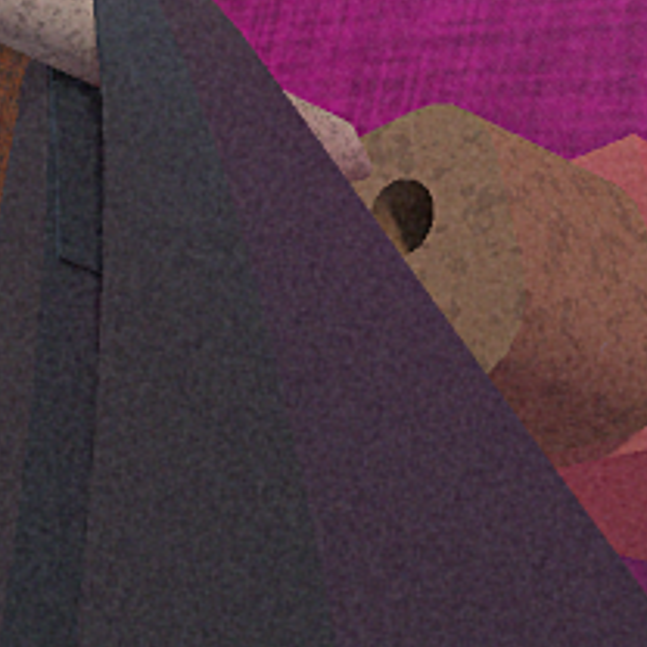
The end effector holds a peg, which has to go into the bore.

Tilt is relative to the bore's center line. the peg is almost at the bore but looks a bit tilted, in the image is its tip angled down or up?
its tip is angled down.

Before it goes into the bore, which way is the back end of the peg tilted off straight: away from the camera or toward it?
The back end is tilted 9.7° away from the camera.

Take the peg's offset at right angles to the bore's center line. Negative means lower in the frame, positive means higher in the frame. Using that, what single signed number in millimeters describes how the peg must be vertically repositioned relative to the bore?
-3.3 mm

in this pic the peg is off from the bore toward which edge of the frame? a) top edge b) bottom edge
a

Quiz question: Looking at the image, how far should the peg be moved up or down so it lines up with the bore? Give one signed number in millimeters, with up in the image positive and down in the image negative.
-3.3 mm

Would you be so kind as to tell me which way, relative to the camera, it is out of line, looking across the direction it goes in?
Toward the camera
